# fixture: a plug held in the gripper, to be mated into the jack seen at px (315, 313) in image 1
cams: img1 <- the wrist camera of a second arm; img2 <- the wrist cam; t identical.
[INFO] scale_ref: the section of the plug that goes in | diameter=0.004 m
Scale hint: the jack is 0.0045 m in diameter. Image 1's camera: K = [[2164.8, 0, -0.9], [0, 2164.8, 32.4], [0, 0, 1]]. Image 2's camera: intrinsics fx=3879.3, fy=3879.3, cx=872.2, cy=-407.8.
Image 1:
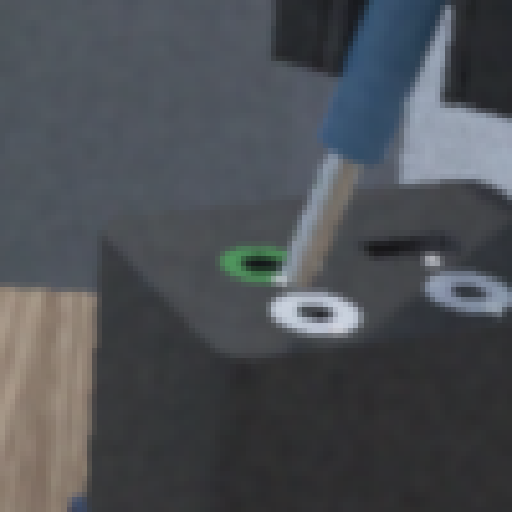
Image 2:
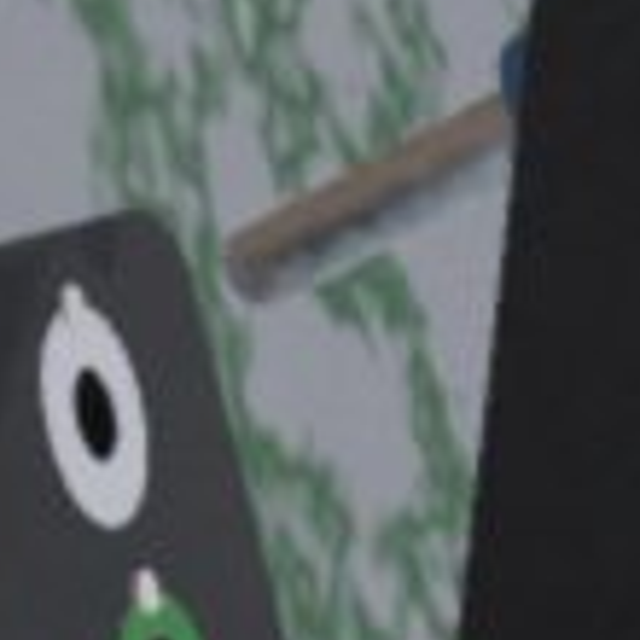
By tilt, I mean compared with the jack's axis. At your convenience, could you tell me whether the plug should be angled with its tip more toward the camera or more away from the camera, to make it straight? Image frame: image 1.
Toward
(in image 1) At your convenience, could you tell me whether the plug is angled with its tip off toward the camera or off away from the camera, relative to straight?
Away
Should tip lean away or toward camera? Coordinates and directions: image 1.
toward
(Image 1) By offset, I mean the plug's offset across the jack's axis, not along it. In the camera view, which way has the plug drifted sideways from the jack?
To the left
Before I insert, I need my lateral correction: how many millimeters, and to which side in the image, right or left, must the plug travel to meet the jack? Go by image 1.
2.4 mm, right
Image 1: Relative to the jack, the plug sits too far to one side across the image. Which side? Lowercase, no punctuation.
left
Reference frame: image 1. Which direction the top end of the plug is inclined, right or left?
It is inclined to the right.
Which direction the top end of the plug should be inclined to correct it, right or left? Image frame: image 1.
It should be inclined to the left.
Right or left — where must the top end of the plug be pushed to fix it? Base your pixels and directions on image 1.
It must be pushed to the left.
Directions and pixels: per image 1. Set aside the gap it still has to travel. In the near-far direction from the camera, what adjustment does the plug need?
Move it farther from the camera.
